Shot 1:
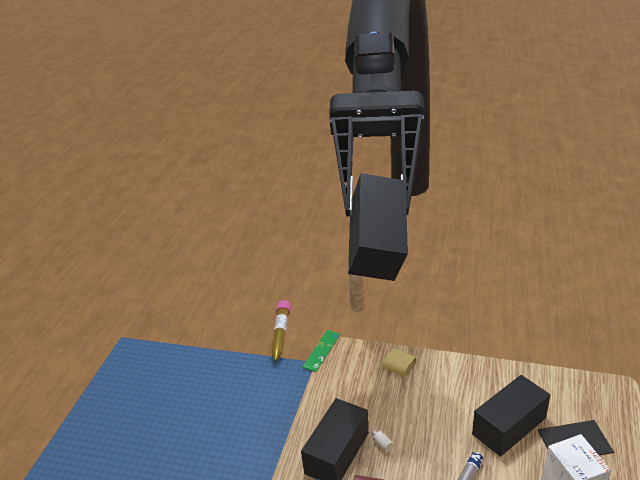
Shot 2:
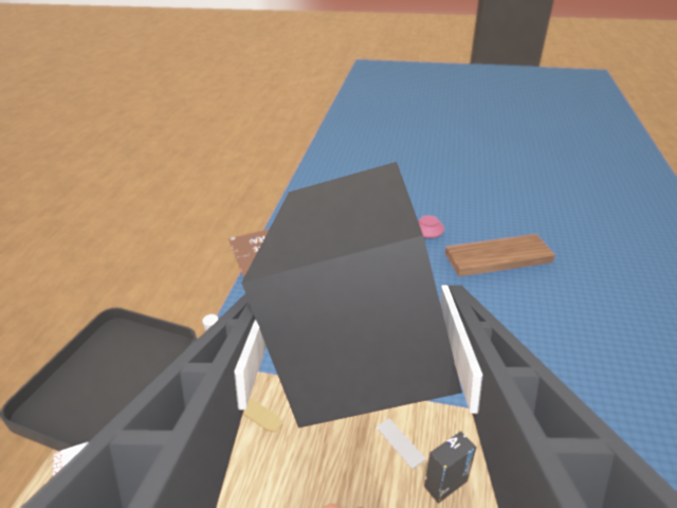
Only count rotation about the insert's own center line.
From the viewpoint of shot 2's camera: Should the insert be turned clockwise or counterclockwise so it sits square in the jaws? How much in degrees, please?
16° clockwise
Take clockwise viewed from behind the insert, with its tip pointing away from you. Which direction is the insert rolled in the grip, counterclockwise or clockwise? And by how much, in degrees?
16° counterclockwise
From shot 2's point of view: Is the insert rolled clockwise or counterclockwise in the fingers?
Counterclockwise
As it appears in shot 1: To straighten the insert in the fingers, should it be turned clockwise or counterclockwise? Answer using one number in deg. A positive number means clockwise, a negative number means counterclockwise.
-16
